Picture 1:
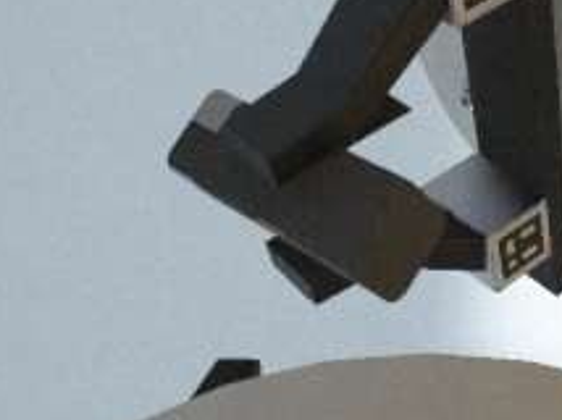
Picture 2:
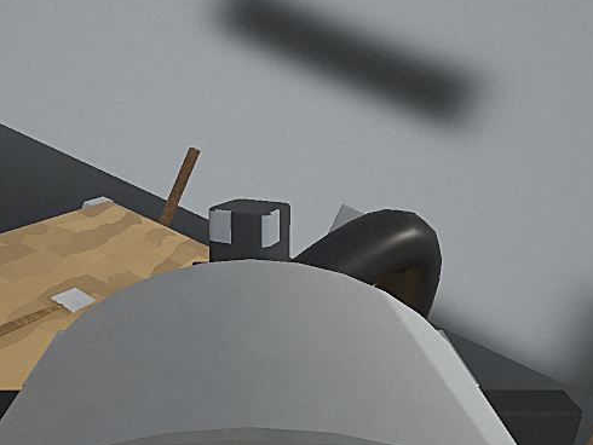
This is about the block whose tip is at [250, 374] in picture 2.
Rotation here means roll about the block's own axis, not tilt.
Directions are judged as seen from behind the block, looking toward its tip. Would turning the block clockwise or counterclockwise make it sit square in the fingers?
Counterclockwise
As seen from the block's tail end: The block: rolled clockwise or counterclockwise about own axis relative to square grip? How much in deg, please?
Clockwise, 28°
